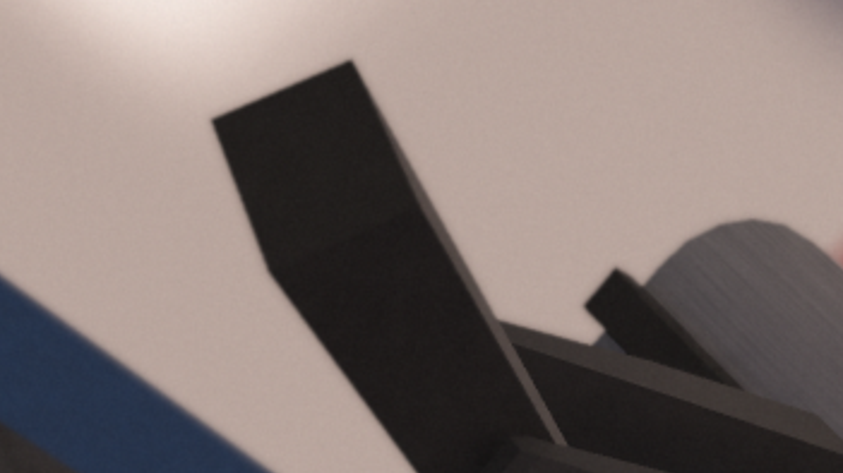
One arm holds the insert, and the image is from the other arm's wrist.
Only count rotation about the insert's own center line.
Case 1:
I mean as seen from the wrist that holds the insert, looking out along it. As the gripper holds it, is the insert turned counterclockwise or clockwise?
Counterclockwise
